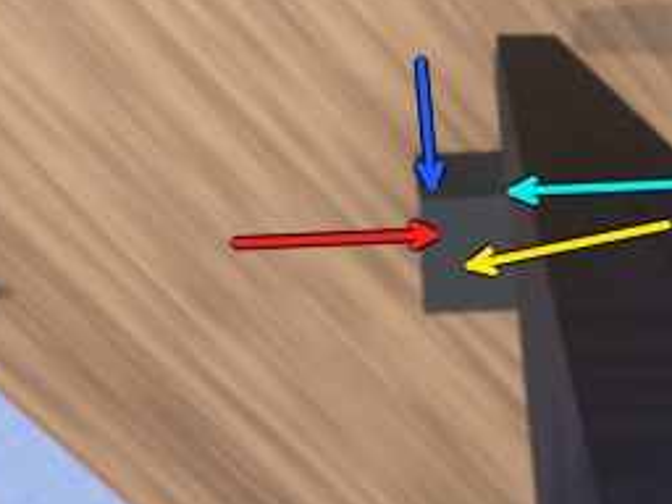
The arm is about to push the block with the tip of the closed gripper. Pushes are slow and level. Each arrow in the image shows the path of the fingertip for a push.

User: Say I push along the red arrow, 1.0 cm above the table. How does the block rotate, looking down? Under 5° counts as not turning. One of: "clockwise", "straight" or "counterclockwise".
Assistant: straight
